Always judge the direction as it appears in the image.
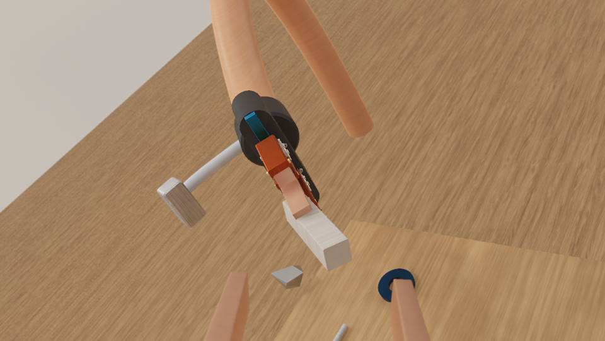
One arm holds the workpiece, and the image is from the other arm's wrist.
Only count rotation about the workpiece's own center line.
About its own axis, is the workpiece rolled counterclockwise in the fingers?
no

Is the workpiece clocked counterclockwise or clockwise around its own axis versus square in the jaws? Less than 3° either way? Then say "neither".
clockwise
